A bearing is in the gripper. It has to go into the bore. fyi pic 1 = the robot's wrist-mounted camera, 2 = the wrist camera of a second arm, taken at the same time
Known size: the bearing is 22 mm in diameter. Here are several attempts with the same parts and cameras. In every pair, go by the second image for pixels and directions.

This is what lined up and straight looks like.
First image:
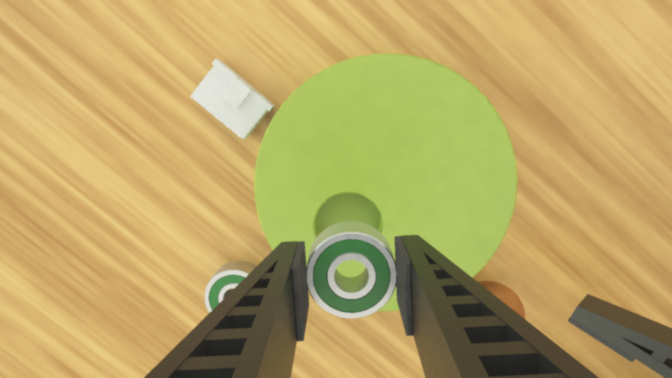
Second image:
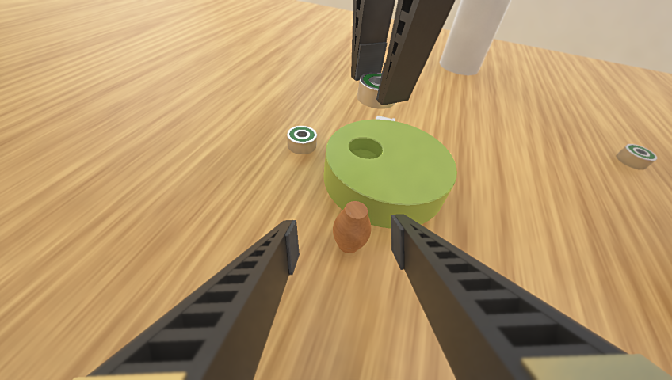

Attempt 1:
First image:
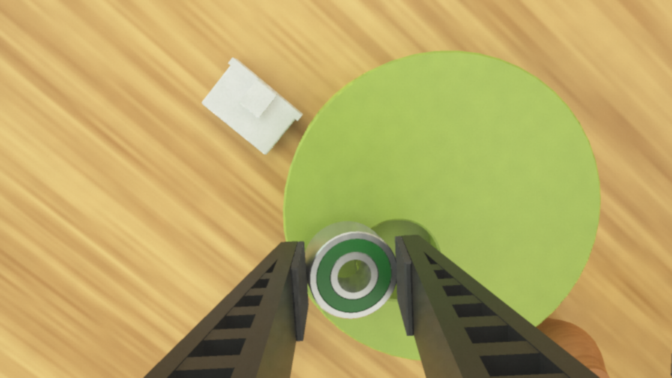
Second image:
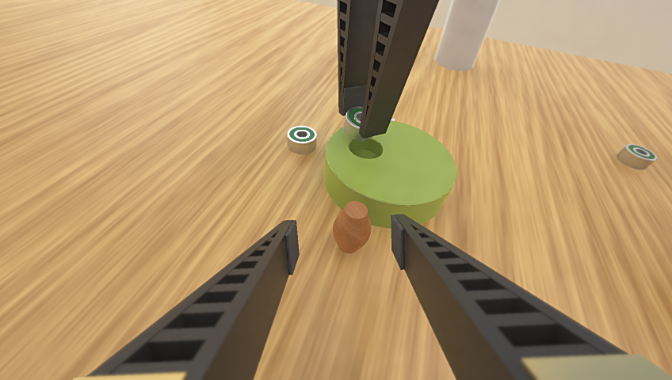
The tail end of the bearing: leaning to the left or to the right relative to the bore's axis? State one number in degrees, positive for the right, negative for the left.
6
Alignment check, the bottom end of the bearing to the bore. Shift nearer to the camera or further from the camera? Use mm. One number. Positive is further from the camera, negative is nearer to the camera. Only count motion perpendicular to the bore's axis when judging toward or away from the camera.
-12.7
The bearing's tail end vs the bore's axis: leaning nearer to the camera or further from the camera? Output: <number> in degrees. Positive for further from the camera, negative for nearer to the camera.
-8
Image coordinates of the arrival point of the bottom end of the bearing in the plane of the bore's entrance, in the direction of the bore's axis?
(358, 134)

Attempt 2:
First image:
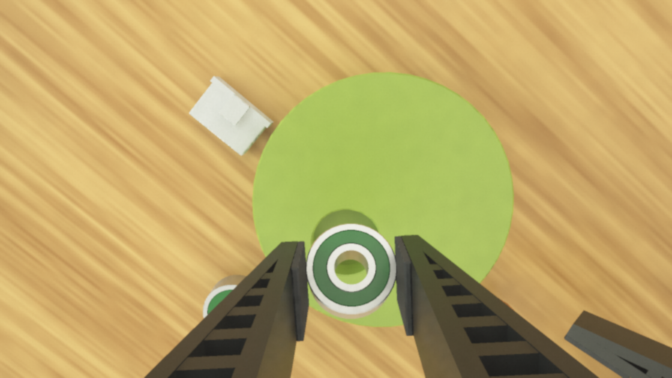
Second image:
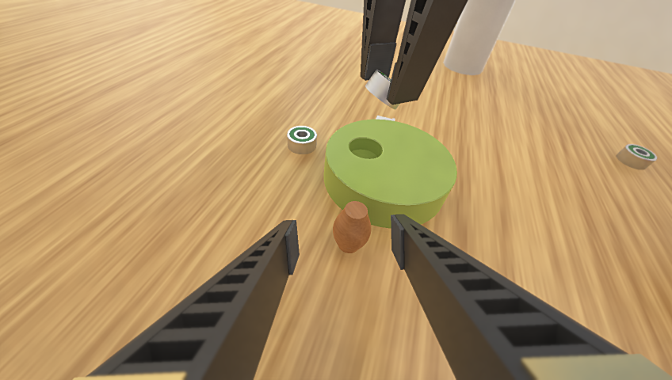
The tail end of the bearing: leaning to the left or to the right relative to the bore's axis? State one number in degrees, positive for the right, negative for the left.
25
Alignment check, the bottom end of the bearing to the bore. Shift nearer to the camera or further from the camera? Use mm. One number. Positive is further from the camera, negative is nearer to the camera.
-0.7
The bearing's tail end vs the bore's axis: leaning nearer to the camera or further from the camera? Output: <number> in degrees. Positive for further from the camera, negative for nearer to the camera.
19
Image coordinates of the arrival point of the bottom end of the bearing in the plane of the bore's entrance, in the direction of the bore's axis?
(369, 147)
